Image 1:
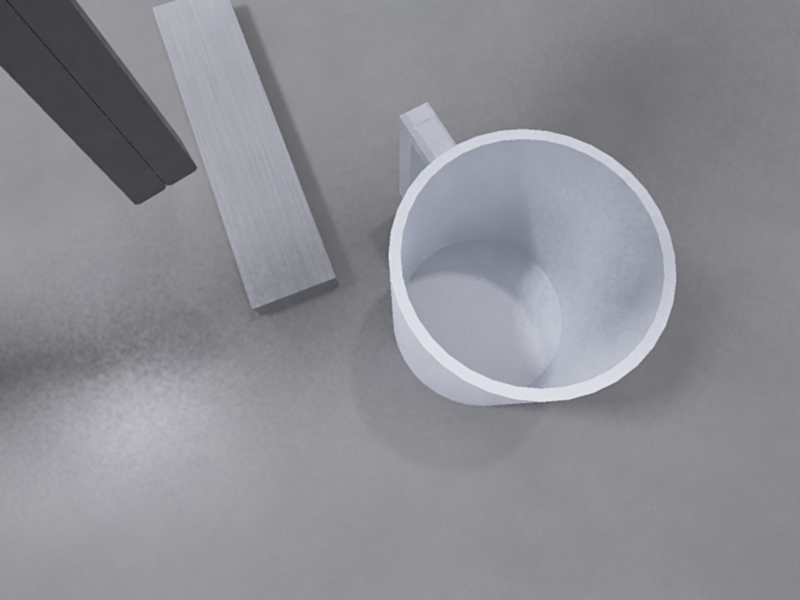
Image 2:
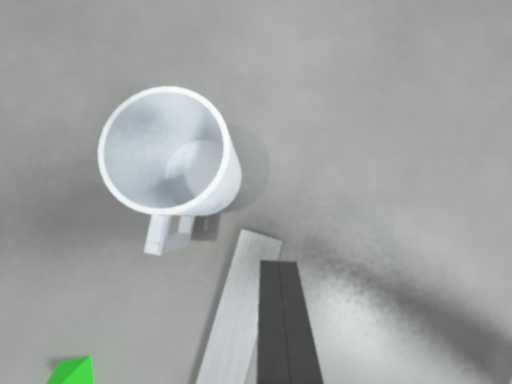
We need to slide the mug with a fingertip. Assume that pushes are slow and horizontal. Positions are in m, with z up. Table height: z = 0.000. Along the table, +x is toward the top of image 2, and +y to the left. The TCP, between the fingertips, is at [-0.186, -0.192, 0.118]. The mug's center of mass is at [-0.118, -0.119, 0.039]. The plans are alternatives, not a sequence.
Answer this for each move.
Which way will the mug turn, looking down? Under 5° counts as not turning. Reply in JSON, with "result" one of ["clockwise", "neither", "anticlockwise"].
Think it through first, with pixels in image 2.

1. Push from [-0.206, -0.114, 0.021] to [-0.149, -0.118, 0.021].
Center of mass: [189, 173]
Path: [186, 268] to [192, 207]
The line of the push goes through the center of mass.
That leaves almost no lever to turn it.
Answer: {"result": "neither"}

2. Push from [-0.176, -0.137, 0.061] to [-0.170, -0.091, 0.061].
Center of mass: [189, 173]
Path: [200, 241] to [142, 232]
Looking along the push, its line passes 0.055 m left of the center of mass.
Pushing on the left turns it clockwise.
Answer: {"result": "clockwise"}

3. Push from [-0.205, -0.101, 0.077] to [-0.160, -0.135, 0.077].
Center of mass: [189, 173]
Path: [138, 286] to [191, 220]
Looking along the push, its line passes 0.038 m right of the center of mass.
Pushing on the right turns it counterclockwise.
Answer: {"result": "anticlockwise"}

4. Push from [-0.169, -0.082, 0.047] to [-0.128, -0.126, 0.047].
Center of mass: [189, 173]
Path: [140, 231] to [193, 183]
Looking along the push, its line passes 0.012 m right of the center of mass.
Pushing on the right turns it counterclockwise.
Answer: {"result": "anticlockwise"}

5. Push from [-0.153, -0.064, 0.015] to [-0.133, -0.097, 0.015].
Center of mass: [189, 173]
Path: [142, 212] to [175, 192]
Looking along the push, its line passes 0.001 m right of the center of mass.
That leaves almost no lever to turn it.
Answer: {"result": "neither"}
